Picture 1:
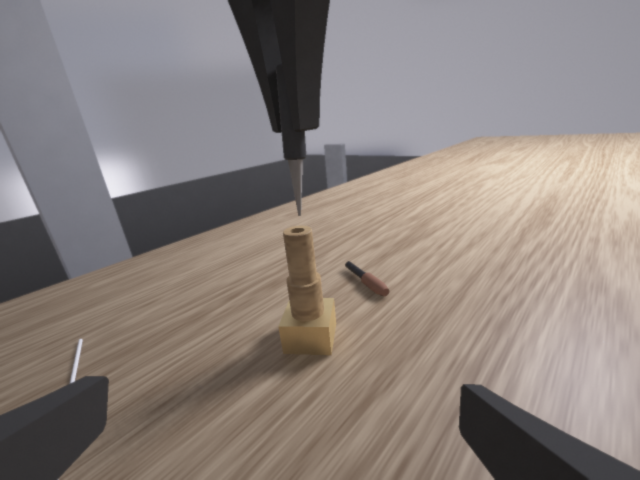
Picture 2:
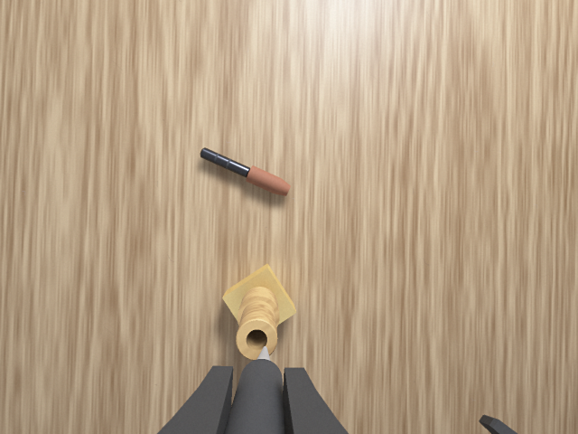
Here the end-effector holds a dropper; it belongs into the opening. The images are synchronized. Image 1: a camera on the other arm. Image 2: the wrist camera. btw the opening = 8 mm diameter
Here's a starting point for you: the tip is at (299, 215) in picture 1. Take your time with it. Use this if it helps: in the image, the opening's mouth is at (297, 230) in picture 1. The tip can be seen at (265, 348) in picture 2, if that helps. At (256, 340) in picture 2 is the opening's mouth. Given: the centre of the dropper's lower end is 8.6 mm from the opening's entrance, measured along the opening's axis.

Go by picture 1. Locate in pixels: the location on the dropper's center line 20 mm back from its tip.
(296, 176)
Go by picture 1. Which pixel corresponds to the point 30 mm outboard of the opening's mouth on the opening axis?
(289, 174)
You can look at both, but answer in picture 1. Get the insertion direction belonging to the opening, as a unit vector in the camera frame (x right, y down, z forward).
[0.09, 0.92, 0.38]
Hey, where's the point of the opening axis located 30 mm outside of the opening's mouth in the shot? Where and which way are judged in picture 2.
(253, 377)
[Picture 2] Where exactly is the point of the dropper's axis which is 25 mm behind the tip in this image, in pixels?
(261, 374)
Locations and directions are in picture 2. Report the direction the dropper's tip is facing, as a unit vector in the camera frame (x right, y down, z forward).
[-0.04, 0.11, 0.99]
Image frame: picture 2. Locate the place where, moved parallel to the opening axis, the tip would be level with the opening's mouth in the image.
(265, 339)
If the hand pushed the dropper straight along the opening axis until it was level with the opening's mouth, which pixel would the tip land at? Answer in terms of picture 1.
(301, 231)
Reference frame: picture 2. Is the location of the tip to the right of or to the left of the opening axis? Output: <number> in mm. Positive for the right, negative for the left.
3.1
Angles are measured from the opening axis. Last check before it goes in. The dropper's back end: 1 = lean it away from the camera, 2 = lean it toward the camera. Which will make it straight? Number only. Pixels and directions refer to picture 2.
1
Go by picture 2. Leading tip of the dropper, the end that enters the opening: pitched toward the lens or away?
Away
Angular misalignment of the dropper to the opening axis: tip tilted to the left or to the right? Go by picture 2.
right
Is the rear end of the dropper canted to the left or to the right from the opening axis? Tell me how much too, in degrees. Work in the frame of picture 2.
2.0 degrees left
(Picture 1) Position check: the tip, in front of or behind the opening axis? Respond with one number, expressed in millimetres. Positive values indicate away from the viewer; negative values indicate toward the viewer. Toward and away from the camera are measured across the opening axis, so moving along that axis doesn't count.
-2.2
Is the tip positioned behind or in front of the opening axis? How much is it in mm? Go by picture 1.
2.2 mm in front
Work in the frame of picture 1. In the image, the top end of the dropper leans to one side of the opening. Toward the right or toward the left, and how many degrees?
Toward the right, 2.7°
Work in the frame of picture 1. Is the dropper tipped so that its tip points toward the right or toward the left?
Its tip points toward the left.
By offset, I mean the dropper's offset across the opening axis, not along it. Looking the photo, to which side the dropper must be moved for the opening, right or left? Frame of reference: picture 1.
Left
